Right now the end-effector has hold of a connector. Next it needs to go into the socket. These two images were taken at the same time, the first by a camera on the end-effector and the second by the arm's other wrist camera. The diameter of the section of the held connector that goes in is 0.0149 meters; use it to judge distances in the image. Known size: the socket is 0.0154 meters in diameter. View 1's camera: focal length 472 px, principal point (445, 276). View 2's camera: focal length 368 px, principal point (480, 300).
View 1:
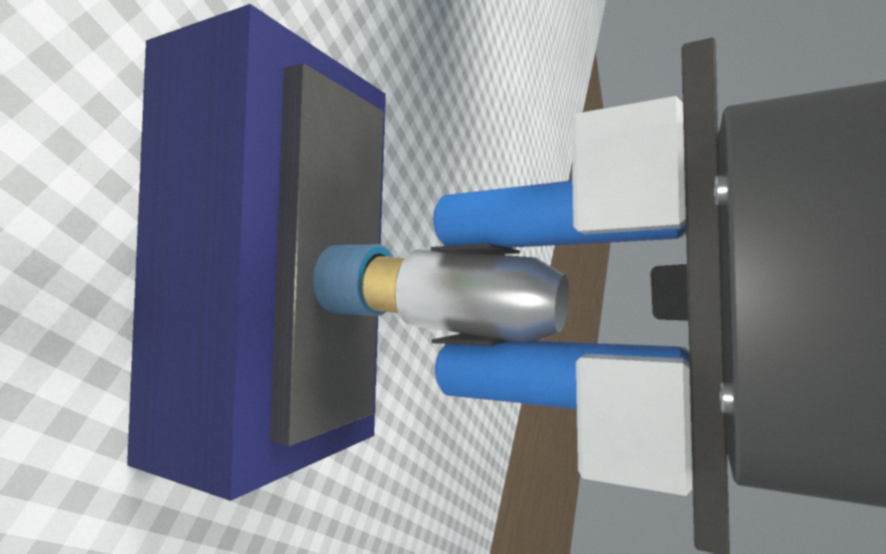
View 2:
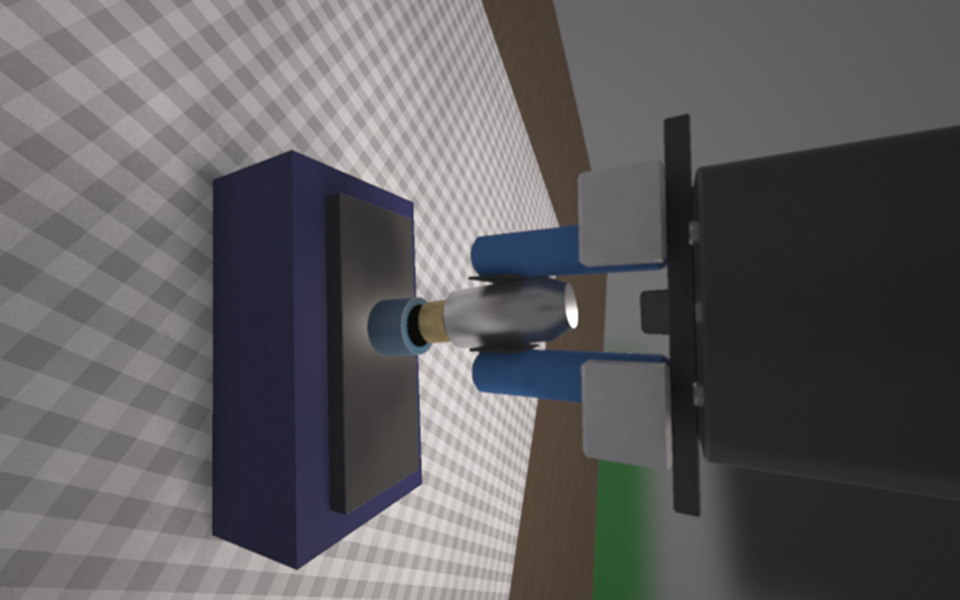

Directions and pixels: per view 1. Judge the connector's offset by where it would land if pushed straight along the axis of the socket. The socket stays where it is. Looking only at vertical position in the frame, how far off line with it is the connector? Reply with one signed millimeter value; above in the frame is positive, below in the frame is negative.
-0.8 mm
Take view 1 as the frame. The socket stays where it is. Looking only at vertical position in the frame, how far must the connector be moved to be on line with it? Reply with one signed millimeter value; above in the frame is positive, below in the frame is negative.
+0.8 mm
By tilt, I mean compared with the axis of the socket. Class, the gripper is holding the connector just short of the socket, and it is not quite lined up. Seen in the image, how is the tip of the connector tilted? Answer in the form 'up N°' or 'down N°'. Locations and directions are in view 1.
up 4°
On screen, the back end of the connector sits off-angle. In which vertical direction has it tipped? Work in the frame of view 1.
Down
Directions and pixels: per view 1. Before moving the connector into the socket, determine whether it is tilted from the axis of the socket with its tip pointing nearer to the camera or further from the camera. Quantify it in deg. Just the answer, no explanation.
0°
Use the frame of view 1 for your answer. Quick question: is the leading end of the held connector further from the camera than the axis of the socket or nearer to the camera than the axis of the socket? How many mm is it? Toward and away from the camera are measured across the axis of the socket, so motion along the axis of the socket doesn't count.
3.4 mm nearer
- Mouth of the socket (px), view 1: (379, 280)
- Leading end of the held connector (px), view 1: (373, 282)
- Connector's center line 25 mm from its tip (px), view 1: (454, 291)
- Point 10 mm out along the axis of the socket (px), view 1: (409, 280)
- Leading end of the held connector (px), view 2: (426, 323)
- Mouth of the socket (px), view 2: (420, 325)
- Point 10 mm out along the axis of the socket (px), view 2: (443, 324)
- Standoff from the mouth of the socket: 0.5 mm
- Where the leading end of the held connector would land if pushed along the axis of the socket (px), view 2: (425, 323)
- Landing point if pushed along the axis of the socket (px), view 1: (371, 282)
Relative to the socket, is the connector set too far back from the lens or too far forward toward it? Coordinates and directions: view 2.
Too far back from the lens, 3.4 mm.
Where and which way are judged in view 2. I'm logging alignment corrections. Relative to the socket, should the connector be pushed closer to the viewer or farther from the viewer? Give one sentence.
It should be pushed closer to the viewer.
